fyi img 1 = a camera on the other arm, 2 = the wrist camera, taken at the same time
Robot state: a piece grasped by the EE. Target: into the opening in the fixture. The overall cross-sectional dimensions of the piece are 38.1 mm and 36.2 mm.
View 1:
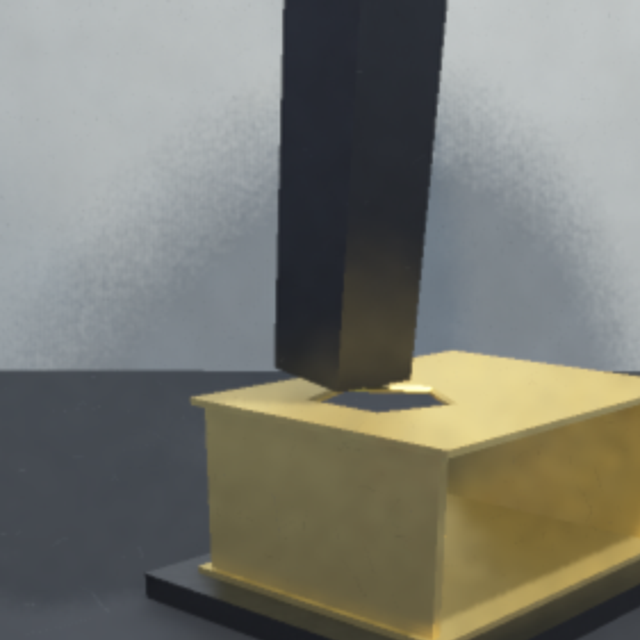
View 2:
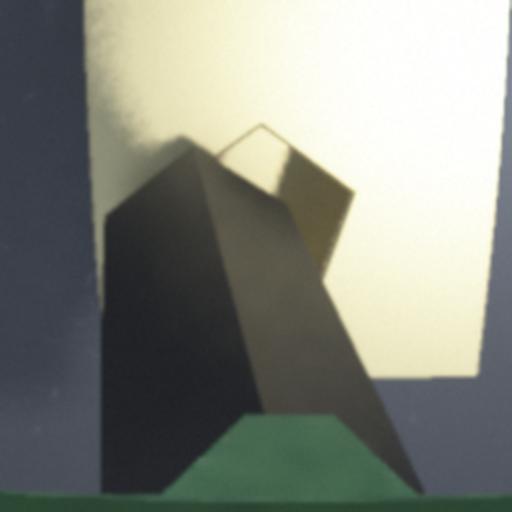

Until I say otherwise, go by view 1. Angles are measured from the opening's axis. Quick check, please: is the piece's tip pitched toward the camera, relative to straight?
No

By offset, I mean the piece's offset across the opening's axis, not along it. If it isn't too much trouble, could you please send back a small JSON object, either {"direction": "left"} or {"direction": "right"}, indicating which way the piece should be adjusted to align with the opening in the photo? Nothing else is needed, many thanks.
{"direction": "right"}

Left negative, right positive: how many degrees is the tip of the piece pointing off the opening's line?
-3°

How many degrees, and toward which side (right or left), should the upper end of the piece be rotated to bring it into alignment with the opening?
3° to the left

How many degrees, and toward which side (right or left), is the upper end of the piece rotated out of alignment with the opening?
3° to the right

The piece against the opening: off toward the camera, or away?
away

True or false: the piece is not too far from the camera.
False
